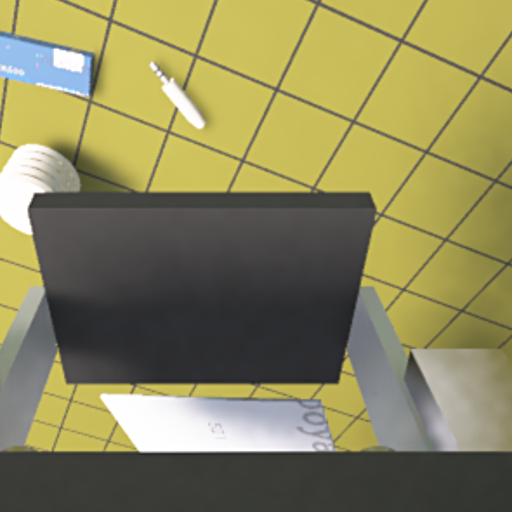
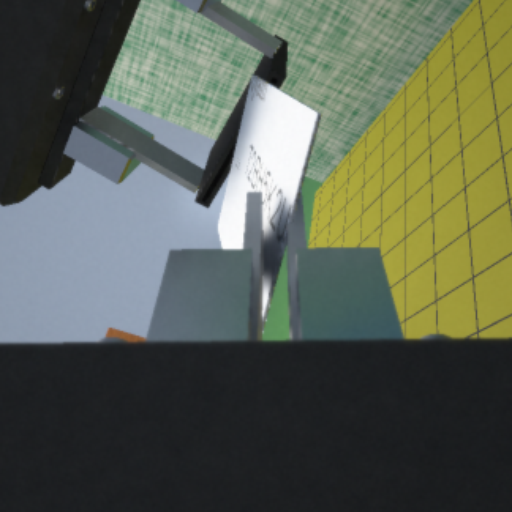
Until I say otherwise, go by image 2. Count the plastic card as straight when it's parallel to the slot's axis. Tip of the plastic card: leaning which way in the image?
Left
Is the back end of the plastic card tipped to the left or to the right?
right
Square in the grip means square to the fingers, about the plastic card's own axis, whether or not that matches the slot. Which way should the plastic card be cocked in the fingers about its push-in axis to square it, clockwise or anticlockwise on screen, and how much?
anticlockwise, 15°
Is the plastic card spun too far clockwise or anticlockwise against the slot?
anticlockwise
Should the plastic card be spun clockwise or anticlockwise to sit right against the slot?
clockwise
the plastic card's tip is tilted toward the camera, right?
no
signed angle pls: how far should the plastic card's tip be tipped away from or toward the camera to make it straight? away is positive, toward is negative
-16°
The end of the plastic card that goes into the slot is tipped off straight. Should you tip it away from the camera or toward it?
toward
